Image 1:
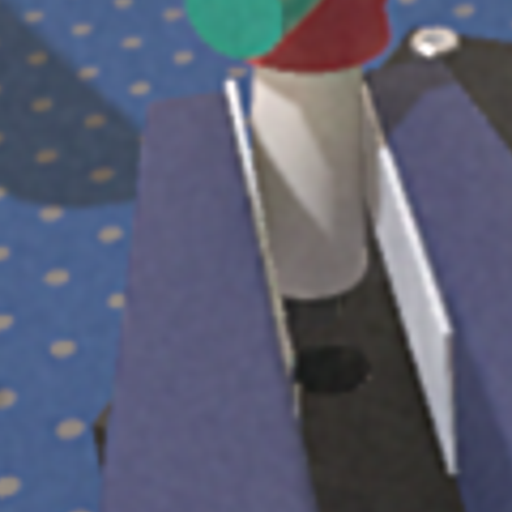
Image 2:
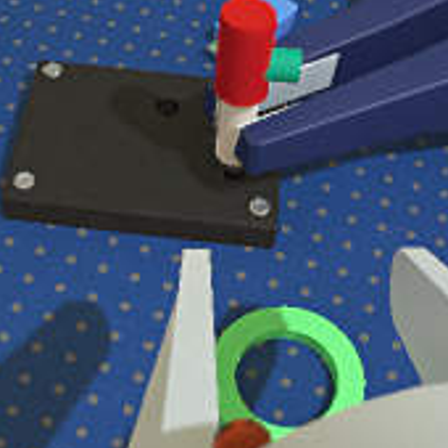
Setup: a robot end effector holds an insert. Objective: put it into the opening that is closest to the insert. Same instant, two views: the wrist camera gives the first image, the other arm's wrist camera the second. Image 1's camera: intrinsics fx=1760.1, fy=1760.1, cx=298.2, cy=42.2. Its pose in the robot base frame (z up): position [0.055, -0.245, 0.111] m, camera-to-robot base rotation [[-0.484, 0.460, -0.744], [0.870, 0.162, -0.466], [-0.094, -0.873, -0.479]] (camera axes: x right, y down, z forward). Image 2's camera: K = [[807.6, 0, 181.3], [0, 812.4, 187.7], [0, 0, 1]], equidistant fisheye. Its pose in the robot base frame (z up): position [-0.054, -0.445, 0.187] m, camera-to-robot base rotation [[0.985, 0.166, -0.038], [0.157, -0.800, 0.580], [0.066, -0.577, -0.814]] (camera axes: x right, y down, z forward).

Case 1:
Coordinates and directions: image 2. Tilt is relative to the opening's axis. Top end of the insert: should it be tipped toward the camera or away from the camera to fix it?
toward
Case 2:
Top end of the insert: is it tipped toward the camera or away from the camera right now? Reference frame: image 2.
away
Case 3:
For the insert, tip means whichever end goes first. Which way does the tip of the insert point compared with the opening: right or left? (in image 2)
Right
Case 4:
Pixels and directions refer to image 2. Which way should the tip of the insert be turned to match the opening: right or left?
Left
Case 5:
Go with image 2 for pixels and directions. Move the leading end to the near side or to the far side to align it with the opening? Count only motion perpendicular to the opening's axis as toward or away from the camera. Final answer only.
far side
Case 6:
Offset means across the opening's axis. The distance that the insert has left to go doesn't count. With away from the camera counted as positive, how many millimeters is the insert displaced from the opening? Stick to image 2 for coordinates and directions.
-2.2 mm
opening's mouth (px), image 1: (331,366)
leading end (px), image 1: (306,308)
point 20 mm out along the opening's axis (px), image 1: (311,177)
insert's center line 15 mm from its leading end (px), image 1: (307,163)
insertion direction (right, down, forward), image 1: [0.09, 0.87, 0.48]
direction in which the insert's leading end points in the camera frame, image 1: [0.00, 0.88, 0.47]
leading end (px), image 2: (233,163)
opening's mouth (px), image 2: (233,169)
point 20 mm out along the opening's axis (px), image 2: (243,122)
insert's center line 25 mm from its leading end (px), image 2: (240,95)
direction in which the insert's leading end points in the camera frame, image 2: [-0.02, 0.65, 0.76]
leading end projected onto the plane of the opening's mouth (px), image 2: (231,175)
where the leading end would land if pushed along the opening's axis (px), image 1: (312,357)
